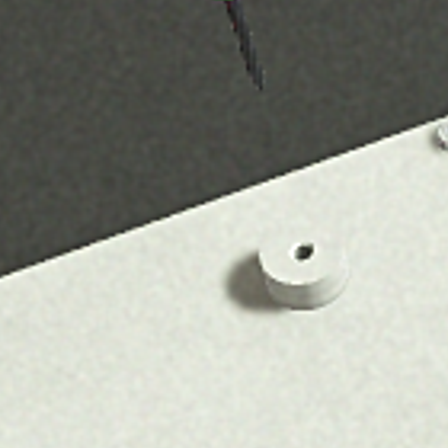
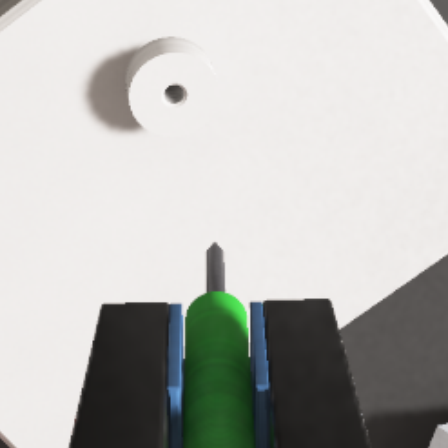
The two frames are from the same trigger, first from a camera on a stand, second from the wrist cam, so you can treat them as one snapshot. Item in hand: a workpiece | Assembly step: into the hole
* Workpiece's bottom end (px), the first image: (261,90)
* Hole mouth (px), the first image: (301,251)
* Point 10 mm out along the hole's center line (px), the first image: (291,204)
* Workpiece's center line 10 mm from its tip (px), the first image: (243,33)
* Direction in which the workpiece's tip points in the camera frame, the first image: [0.18, 0.71, 0.68]
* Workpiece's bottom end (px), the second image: (214,242)
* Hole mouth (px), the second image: (174,95)
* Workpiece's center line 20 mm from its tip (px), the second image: (216,325)
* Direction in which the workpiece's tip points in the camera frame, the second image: [0.00, -0.36, 0.93]
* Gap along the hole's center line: 36 mm
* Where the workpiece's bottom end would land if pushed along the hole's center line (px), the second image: (178,113)
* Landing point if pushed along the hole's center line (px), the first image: (300,266)

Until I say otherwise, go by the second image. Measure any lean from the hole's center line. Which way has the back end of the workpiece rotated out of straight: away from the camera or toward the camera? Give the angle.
Toward the camera, 6°

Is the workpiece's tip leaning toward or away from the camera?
It's leaning away from the camera.

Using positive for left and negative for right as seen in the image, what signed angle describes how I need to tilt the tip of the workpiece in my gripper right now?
6°

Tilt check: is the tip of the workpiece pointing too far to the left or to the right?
right

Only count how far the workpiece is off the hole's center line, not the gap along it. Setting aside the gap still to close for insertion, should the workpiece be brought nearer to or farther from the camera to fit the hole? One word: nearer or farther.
nearer

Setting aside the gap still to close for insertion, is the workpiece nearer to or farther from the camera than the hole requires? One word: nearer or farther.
farther
